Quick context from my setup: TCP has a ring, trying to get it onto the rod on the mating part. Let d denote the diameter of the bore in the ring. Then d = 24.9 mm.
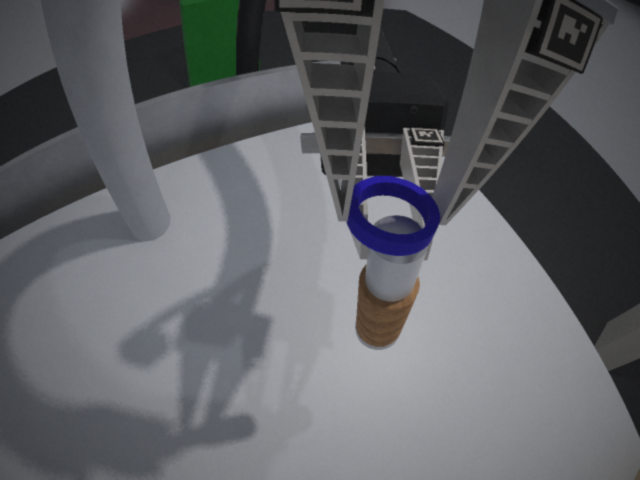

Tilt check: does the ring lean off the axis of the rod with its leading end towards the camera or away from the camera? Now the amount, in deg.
5° towards
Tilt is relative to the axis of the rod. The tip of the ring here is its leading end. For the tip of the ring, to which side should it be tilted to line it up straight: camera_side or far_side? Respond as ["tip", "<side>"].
["tip", "far_side"]
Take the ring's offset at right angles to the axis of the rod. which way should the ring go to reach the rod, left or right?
right
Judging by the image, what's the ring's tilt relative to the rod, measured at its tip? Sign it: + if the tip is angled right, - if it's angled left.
-6°
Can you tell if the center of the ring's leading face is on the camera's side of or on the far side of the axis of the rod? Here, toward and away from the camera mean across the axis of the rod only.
far side
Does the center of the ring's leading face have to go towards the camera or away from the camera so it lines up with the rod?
towards
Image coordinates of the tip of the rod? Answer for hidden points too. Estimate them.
(399, 234)
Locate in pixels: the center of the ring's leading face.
(390, 219)
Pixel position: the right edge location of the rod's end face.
(424, 239)
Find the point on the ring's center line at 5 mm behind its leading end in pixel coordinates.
(393, 209)
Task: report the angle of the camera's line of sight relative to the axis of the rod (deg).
39
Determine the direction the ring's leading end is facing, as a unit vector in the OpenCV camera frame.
[-0.05, 0.64, 0.77]
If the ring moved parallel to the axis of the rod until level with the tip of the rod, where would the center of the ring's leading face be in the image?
(389, 229)
